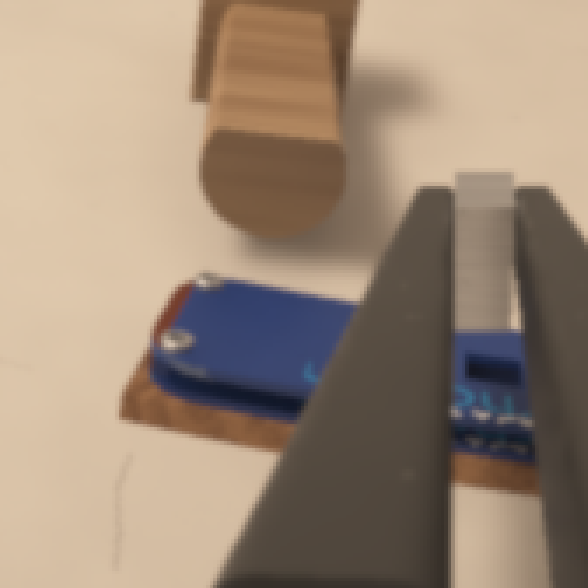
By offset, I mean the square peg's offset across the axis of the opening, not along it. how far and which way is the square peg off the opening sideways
4 mm left

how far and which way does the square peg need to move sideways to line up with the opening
4 mm right

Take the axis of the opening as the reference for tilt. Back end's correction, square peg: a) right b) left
a

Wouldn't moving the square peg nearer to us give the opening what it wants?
No

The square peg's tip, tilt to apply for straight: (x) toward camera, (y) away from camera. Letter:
x
